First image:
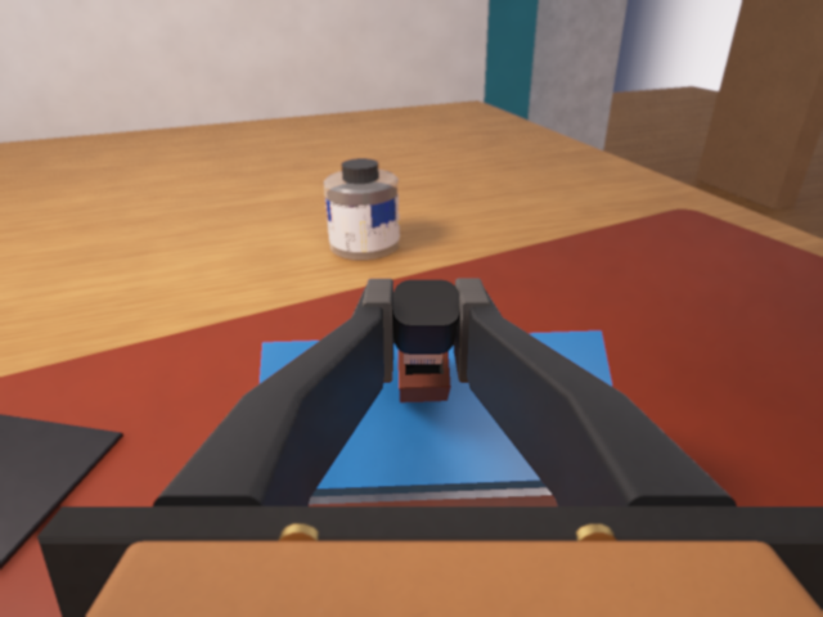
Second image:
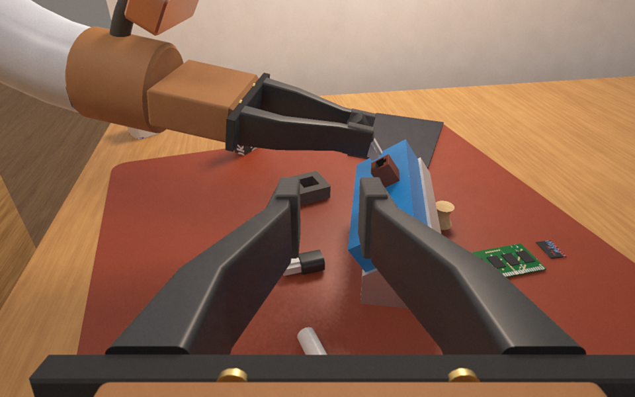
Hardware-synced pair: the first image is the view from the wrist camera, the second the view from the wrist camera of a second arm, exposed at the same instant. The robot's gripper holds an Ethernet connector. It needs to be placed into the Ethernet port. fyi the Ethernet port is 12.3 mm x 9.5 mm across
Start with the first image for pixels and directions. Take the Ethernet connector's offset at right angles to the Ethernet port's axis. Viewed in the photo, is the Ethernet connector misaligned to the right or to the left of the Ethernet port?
Left
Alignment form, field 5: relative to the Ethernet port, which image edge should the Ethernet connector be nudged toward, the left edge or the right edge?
Right edge
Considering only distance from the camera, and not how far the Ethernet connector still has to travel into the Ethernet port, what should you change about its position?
Move it closer to the camera
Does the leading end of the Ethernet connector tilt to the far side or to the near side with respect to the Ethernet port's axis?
Near side
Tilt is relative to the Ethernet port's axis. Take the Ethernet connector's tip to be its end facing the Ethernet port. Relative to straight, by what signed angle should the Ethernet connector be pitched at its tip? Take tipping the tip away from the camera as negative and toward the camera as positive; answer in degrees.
-3°
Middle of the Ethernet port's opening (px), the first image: (423, 363)
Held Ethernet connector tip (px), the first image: (422, 354)
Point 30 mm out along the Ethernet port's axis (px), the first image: (426, 328)
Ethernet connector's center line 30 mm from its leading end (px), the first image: (425, 309)
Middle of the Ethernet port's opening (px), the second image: (379, 163)
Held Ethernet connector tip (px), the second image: (375, 155)
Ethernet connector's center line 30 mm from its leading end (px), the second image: (357, 124)
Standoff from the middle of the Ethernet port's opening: 6.9 mm
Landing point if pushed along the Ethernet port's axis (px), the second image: (380, 162)
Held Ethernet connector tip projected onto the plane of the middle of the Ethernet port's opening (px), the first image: (421, 361)
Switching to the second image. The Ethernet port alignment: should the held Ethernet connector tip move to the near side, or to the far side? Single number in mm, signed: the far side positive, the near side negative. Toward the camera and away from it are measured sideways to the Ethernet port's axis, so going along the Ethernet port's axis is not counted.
-0.4
